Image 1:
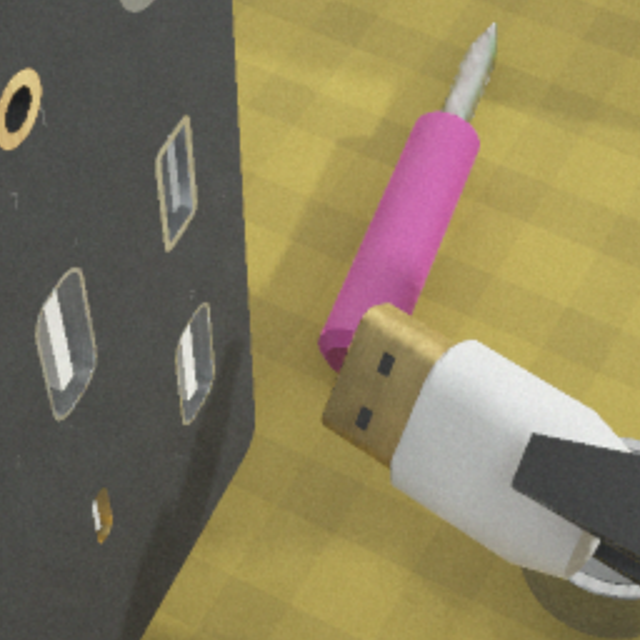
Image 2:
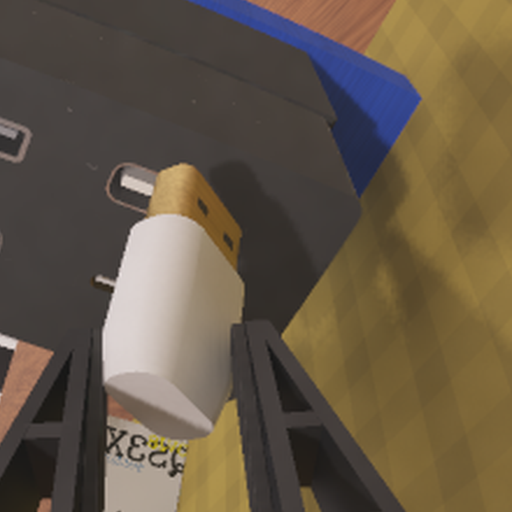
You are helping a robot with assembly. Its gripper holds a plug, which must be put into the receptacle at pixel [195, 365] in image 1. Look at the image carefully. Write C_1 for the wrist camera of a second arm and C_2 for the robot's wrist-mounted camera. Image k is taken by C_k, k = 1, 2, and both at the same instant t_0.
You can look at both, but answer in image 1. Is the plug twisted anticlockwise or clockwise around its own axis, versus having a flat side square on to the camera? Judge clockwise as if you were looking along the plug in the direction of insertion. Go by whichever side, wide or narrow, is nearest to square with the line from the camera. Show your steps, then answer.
Across its tip, its midline runs from (331, 423) to (379, 303)
Square to the camera, that would run from (317, 423) to (392, 304)
So it's rolled about 25° anticlockwise
Answer: anticlockwise
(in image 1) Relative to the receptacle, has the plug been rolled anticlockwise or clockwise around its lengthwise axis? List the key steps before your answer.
Across its tip, its midline runs from (331, 423) to (379, 303)
Matched to the receptacle, that would run from (356, 404) to (352, 320)
So it's rolled about 36° clockwise
Answer: clockwise
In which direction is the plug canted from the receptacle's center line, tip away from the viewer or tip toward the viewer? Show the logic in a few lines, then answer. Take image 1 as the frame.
If it were straight, the plug would be seen about 77° from end-on
It's seen about 67° from end-on
Its rear end leans 77 - 67 = 10° toward the viewer, so its tip points away from the viewer
Answer: away
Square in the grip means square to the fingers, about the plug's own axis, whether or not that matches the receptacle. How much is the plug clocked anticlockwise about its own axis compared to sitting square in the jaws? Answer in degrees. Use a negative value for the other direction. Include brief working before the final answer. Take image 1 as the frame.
Across its tip, its midline runs from (331, 423) to (379, 303)
Square in the fingers, that would run from (315, 422) to (394, 306)
So it's rolled about 31° anticlockwise
Answer: 31
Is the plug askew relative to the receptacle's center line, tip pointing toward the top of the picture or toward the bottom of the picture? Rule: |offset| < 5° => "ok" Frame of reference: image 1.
up
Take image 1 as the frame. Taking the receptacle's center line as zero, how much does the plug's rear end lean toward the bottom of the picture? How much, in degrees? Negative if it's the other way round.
11
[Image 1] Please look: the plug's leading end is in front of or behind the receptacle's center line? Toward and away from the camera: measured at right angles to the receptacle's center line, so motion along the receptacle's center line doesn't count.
behind
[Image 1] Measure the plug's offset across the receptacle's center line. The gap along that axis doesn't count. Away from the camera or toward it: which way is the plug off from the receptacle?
away
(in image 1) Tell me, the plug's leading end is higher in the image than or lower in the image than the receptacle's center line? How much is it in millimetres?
6.3 mm higher
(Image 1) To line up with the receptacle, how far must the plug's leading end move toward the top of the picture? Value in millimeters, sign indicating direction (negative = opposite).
-6.3
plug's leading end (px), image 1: (354, 364)
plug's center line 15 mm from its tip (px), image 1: (463, 432)
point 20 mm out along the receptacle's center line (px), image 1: (363, 429)
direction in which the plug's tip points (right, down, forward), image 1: [-0.78, -0.48, 0.40]
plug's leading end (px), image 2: (199, 205)
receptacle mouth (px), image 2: (158, 195)
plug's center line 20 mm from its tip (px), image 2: (177, 319)
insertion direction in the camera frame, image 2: [0.01, -0.55, 0.83]
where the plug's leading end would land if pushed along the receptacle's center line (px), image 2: (197, 155)
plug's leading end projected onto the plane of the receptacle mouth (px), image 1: (234, 319)
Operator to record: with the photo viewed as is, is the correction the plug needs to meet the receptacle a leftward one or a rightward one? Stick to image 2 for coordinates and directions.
Leftward
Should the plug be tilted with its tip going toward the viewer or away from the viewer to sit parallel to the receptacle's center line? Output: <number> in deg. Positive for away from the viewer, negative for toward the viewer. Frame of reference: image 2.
13
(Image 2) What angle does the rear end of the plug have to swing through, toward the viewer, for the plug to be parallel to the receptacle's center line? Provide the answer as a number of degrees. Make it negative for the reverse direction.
13
